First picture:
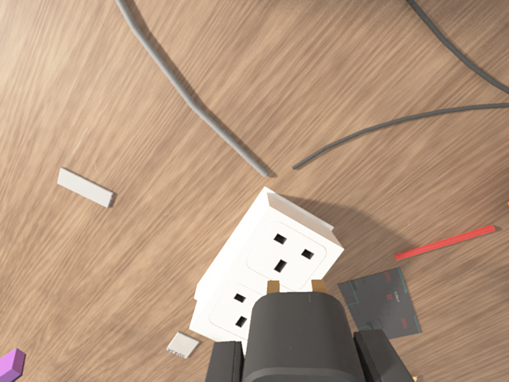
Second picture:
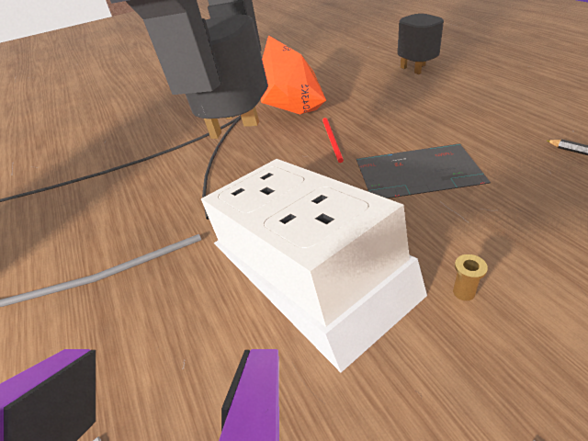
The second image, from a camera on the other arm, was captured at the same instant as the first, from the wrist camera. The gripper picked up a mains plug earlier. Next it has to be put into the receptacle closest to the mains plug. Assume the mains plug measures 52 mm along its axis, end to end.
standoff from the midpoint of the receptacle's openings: 40.7 mm

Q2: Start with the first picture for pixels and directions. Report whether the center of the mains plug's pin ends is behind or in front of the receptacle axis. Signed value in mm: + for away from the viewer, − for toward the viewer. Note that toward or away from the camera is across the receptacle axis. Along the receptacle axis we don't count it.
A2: -0.5
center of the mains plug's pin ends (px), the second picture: (239, 125)
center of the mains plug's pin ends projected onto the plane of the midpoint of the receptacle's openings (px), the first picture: (286, 257)
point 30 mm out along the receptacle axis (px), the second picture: (246, 142)
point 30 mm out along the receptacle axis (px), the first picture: (293, 285)
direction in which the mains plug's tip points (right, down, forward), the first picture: [0.10, -0.35, 0.93]

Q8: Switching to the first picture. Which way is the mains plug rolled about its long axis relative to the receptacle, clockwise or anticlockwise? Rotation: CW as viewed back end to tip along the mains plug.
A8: anticlockwise
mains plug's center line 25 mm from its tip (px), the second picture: (226, 82)
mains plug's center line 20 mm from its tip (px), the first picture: (298, 329)

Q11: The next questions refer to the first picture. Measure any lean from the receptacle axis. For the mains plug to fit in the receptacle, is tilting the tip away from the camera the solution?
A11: Yes
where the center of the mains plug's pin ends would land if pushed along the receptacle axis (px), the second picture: (259, 187)
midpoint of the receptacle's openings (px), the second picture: (260, 187)

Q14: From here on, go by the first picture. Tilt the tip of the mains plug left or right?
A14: Left

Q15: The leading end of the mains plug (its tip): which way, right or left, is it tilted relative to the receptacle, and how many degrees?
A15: Right, 8°
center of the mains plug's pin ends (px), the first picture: (296, 296)
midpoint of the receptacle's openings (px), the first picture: (286, 257)

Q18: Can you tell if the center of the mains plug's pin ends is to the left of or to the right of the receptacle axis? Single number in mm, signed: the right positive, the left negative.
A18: 0.0

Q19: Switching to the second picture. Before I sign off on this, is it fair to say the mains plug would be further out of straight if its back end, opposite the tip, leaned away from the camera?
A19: No
